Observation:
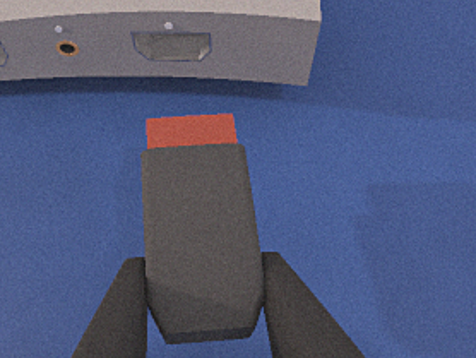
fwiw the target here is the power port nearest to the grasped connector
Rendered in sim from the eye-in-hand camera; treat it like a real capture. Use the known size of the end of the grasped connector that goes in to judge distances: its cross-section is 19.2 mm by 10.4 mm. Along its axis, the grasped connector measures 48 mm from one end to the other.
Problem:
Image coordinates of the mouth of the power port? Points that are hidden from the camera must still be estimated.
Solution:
(172, 46)
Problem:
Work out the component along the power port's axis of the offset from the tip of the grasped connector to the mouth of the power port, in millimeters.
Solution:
28
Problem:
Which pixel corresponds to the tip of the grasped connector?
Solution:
(189, 128)
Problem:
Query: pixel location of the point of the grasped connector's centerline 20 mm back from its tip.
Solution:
(196, 204)
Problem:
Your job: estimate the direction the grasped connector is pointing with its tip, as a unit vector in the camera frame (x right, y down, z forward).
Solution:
[-0.08, -0.95, 0.30]
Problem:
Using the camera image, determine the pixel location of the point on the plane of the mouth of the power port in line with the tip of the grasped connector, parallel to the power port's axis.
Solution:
(201, 43)
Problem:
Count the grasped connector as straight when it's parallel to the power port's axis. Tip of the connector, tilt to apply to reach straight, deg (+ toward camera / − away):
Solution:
5°
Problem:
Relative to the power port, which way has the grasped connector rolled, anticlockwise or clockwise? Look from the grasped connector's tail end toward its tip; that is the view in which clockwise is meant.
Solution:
Clockwise
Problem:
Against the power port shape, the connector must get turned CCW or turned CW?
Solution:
CCW
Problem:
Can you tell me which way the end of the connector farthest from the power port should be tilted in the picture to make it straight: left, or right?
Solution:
Left
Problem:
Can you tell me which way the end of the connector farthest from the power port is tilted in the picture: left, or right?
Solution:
Right
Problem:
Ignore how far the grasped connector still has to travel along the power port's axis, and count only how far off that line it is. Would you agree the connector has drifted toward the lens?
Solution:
Yes
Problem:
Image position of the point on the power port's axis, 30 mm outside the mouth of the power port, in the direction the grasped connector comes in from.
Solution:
(155, 140)
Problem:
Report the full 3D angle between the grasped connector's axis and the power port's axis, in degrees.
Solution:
12
